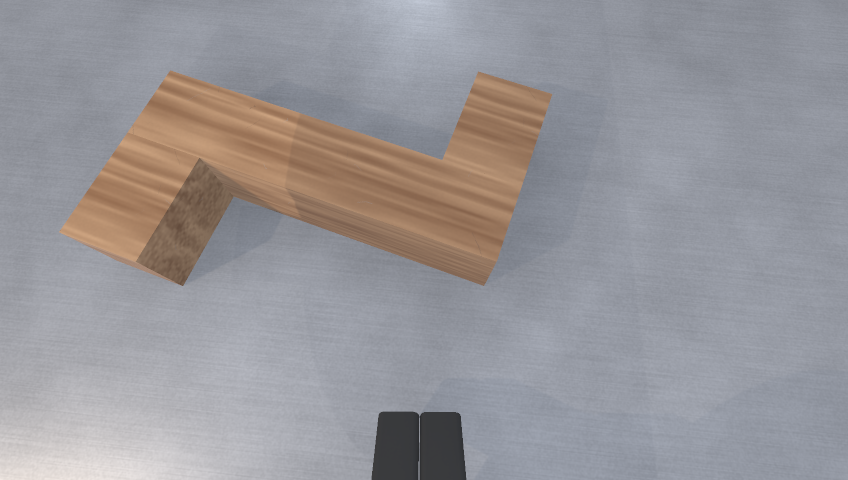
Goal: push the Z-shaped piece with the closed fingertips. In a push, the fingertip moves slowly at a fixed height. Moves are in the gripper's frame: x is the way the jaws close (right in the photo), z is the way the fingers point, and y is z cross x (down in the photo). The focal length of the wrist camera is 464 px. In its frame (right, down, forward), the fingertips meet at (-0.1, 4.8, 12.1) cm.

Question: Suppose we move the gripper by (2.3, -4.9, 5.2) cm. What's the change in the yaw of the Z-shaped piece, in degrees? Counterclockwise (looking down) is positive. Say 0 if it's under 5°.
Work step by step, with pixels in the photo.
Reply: The push goes from (419, 425) to (494, 179).
In the photo, it goes mostly up.
The center of mass is at (329, 179).
The push's line passes right of the center of mass.
Pushing up, right of the center of mass, turns it counterclockwise.
Answer: 22

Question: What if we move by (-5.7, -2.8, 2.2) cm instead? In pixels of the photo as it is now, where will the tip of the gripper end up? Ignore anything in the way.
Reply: (213, 286)
